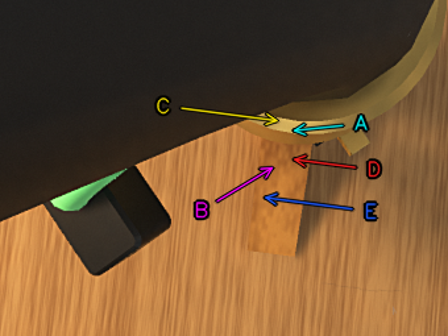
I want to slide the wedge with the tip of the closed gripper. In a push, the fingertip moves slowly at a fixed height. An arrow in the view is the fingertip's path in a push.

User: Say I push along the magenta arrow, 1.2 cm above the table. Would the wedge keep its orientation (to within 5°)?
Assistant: No.
